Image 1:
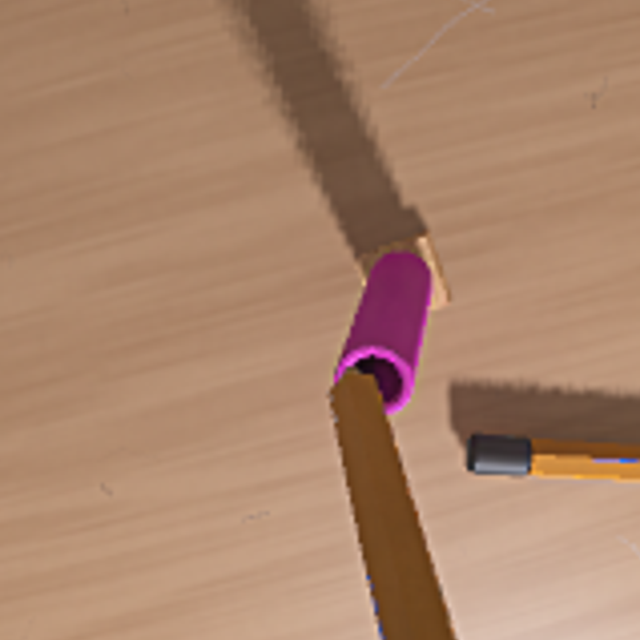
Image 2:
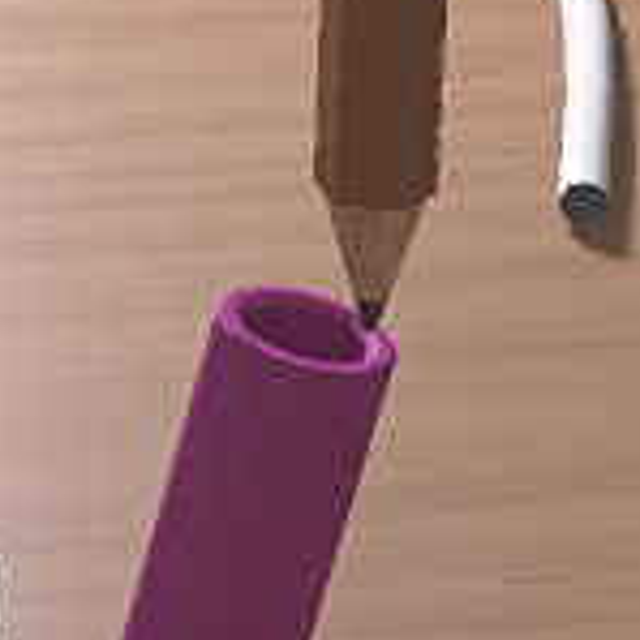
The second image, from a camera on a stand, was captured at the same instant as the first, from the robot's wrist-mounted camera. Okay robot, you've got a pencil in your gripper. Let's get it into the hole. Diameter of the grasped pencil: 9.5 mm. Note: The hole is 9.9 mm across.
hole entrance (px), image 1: [373, 381]
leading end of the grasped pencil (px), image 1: [348, 368]
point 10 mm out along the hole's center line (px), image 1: [367, 405]
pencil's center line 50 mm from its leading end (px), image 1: [385, 510]
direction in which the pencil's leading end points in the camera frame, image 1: [-0.23, -0.35, 0.91]
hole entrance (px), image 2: [308, 327]
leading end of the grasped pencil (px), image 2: [369, 329]
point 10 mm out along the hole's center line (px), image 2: [342, 211]
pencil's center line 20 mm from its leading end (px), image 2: [380, 82]
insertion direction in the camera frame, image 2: [-0.26, 0.91, 0.33]
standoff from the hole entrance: 2.7 mm
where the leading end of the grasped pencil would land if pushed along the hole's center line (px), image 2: [360, 360]
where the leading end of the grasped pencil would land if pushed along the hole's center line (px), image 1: [350, 362]
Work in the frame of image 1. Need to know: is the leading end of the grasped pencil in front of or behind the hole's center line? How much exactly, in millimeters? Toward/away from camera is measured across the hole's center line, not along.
in front, 2.3 mm
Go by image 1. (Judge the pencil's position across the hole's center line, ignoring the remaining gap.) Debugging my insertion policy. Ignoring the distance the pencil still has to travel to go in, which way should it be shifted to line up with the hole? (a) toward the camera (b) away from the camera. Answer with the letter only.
b
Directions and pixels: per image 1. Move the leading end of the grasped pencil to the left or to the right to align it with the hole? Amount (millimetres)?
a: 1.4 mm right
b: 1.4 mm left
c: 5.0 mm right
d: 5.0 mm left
c
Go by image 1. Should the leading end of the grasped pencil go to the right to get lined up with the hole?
yes
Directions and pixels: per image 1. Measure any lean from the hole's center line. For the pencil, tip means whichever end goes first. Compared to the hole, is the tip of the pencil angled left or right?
Left.
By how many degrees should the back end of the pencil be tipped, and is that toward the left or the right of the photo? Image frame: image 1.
12.6°, toward the left.
